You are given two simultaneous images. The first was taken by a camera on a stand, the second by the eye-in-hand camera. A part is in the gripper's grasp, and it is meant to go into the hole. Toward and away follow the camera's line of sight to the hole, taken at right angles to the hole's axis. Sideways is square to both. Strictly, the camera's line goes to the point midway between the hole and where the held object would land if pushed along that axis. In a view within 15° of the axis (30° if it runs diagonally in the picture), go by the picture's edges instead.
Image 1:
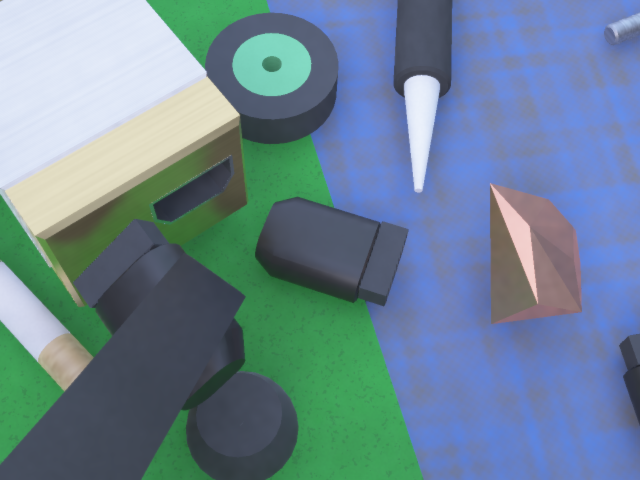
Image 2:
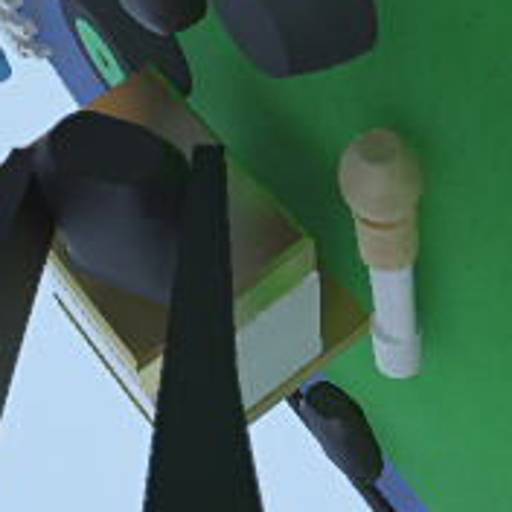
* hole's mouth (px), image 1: (194, 193)
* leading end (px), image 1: (119, 252)
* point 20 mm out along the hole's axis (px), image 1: (237, 249)
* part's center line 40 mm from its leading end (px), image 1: (211, 381)
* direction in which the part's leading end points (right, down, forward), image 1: [-0.60, -0.73, 0.31]
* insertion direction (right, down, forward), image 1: [-0.60, -0.72, 0.34]
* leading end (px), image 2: (140, 262)
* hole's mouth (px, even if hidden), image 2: (103, 169)
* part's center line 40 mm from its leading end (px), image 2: (104, 149)
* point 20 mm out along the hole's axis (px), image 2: (83, 117)
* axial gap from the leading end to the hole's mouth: 0.007 m
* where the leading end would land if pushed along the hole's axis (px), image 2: (145, 276)
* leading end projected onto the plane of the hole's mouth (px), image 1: (104, 232)
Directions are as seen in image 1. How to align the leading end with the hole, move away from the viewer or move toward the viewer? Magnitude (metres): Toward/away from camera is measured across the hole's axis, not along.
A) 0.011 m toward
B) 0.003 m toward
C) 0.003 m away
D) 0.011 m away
D
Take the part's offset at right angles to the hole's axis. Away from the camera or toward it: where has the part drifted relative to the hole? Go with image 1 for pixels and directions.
Toward it
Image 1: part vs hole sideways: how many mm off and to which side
24 mm, left
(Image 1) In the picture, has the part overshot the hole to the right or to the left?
It has overshot to the left.
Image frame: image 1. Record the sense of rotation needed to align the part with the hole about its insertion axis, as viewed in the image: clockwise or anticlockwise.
clockwise
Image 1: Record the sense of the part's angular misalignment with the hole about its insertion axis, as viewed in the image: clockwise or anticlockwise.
anticlockwise
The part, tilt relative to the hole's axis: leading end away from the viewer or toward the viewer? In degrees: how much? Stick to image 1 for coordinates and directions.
toward, 2 degrees
